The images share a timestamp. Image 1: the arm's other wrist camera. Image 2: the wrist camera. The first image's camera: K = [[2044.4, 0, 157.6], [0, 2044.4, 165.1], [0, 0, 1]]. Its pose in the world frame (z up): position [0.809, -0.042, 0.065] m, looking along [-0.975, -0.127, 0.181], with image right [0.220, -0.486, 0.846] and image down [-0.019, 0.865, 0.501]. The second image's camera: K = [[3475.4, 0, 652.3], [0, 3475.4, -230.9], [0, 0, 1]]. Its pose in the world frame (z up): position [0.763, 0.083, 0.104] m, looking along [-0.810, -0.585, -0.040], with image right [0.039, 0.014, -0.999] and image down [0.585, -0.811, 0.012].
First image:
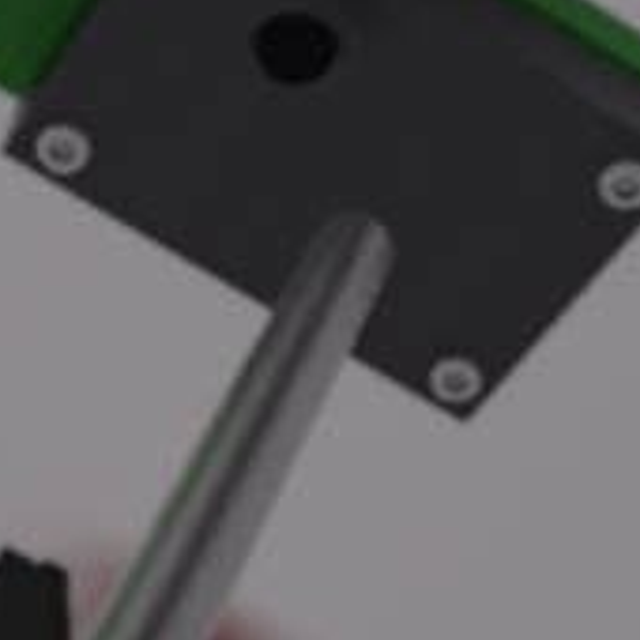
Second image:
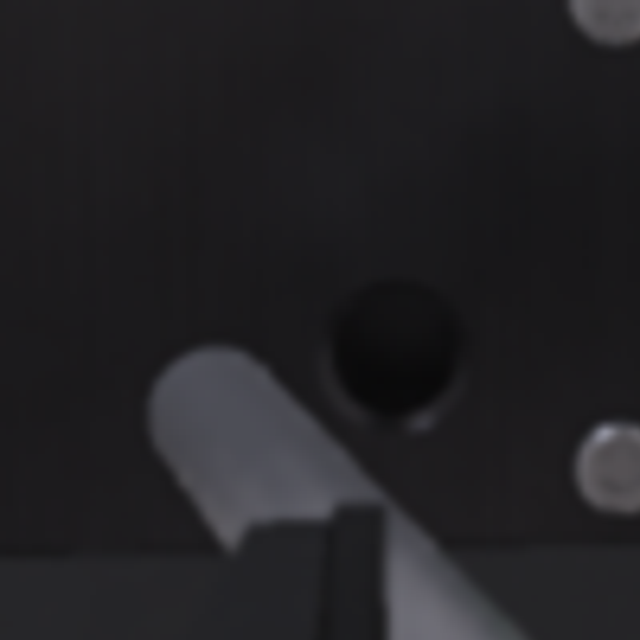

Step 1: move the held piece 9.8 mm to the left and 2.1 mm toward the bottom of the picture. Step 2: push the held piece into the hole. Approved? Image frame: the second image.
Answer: Not yet. That move goes the wrong way. Swing the held piece's tail end 13° to the left, pivoting on its tip. Shift the held piece 9.8 mm to the right and 2.1 mm toward the bottom of the picture. Then guide it straight in.
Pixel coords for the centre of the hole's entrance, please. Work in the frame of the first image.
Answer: (295, 54)
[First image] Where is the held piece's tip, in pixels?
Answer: (354, 249)
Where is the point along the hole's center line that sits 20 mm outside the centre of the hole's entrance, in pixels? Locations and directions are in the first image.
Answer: (287, 139)
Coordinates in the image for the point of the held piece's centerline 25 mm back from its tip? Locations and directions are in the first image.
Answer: (294, 362)
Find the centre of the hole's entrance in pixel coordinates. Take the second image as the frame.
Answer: (394, 356)
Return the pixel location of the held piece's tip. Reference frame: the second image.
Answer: (214, 413)
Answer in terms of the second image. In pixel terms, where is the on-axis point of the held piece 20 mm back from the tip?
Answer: (267, 478)
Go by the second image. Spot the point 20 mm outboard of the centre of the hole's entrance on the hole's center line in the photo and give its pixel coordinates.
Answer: (384, 415)
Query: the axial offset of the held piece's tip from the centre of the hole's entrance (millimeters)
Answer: 29.2
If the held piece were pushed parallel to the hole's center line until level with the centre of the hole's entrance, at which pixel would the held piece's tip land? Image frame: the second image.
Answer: (250, 326)
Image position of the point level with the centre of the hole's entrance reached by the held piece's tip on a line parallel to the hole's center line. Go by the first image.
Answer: (357, 114)
